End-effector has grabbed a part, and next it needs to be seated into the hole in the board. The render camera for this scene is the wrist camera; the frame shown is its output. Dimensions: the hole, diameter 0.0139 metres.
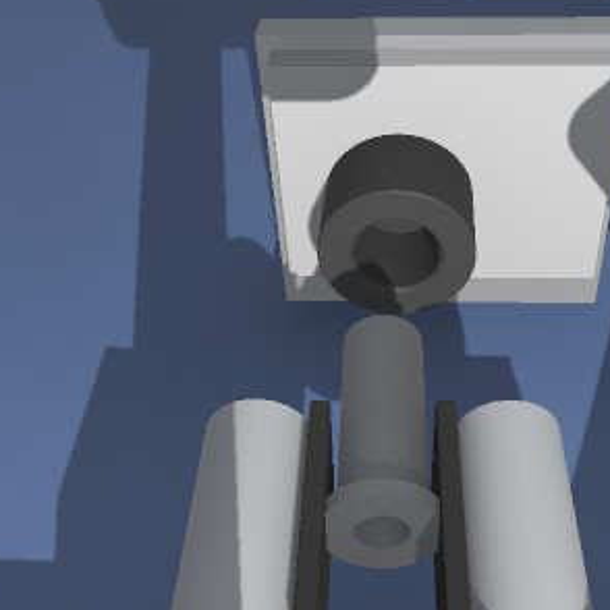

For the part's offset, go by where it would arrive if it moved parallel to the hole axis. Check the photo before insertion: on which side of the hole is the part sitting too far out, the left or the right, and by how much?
The left, 1 mm
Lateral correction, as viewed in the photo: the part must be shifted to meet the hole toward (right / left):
Right
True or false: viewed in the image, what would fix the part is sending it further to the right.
True
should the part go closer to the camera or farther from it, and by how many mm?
farther from the camera, 2 mm
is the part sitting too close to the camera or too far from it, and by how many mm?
too close to the camera, 2 mm
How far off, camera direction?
2 mm too close to the camera.
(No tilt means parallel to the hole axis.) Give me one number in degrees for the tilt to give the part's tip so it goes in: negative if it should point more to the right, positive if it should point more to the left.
-2°
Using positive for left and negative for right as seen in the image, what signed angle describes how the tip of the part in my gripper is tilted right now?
2°
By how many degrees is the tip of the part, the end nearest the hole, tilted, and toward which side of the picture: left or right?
2° to the left
